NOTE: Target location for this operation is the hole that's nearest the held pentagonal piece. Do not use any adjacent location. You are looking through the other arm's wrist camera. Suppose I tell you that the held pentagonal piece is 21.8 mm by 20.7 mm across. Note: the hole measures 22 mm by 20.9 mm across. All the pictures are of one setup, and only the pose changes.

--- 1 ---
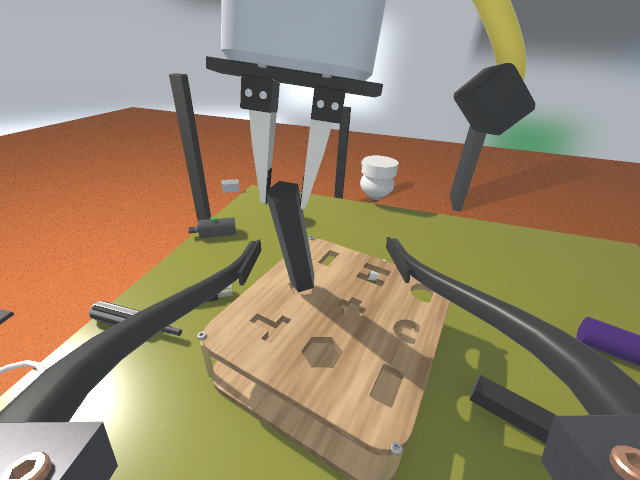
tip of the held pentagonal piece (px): (303, 281)
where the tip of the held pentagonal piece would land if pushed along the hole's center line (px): (303, 287)
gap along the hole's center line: 0.0071 m

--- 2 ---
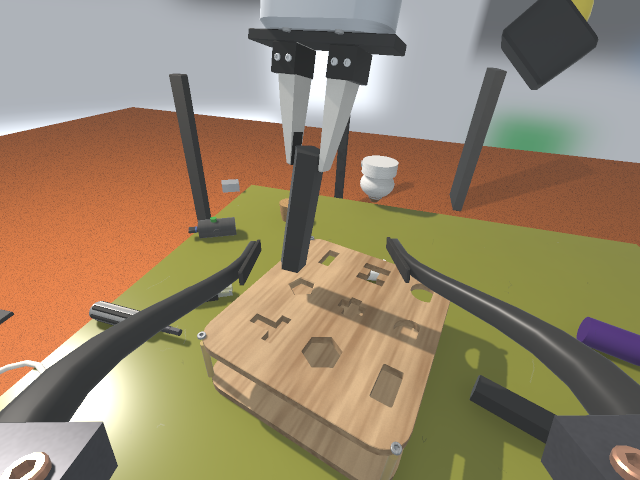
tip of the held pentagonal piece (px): (292, 264)
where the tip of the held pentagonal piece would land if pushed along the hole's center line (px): (292, 284)
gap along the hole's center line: 0.0226 m

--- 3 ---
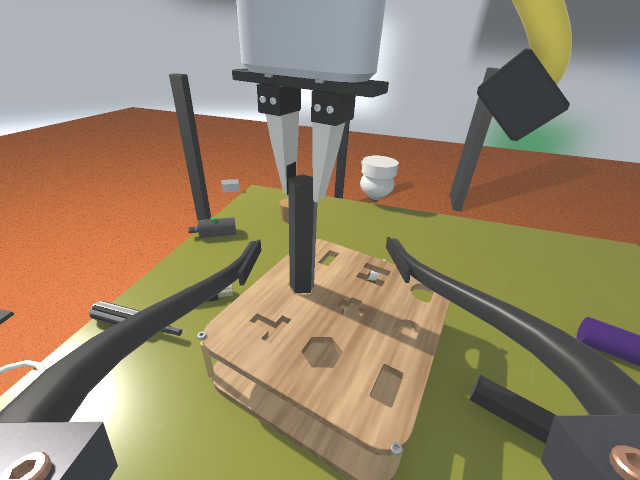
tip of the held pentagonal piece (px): (302, 285)
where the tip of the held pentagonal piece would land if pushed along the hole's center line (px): (302, 286)
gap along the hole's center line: 0.0004 m

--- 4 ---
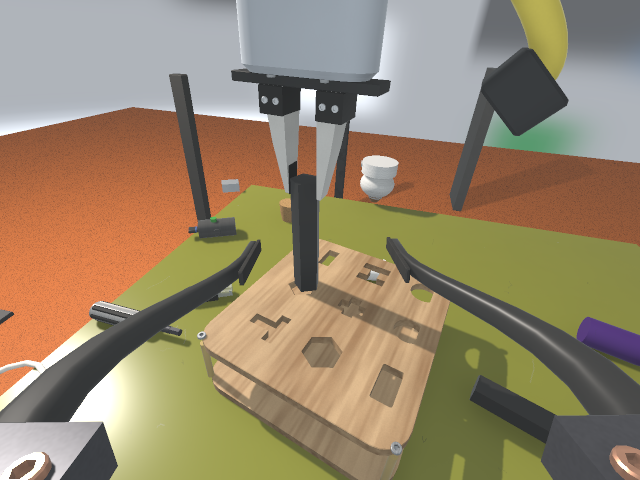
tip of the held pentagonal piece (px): (307, 284)
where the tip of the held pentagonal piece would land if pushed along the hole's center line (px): (307, 284)
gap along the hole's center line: 0.0005 m

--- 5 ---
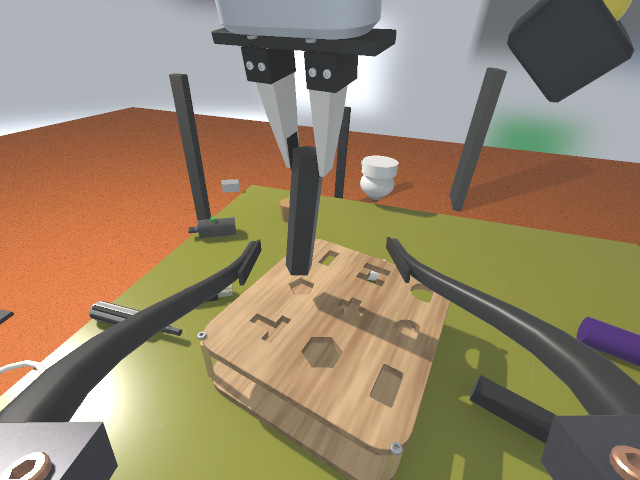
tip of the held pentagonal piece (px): (298, 267)
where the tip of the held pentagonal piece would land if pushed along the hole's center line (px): (298, 289)
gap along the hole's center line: 0.0238 m

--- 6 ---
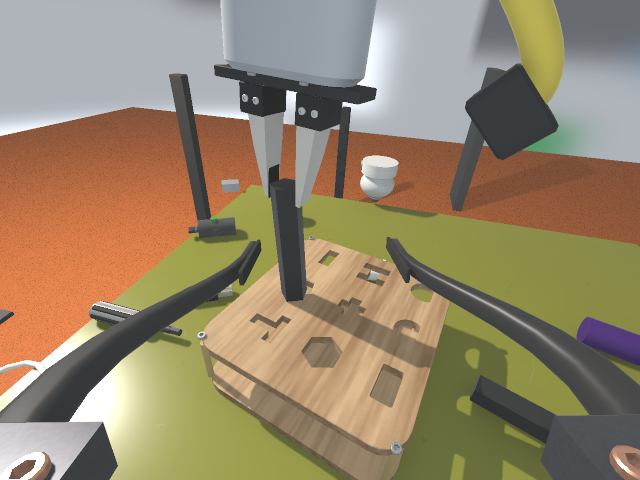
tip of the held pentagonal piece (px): (294, 293)
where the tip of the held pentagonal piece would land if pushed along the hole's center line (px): (294, 294)
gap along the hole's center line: 0.0009 m

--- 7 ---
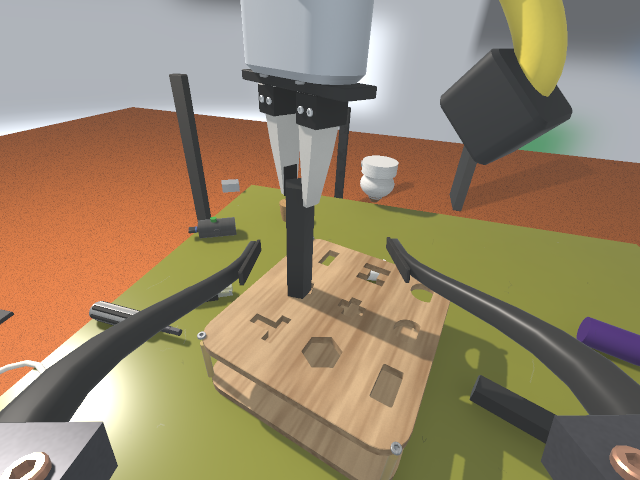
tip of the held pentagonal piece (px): (298, 290)
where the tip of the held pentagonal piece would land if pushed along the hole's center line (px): (298, 290)
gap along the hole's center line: 0.0001 m

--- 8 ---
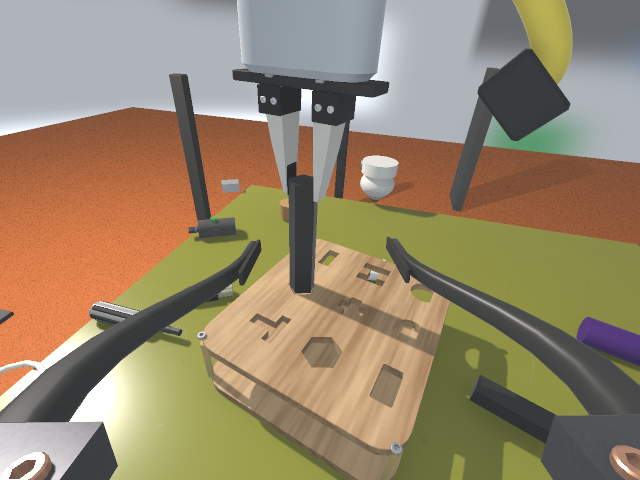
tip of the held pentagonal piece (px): (302, 285)
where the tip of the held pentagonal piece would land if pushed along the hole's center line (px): (302, 286)
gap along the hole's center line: 0.0004 m
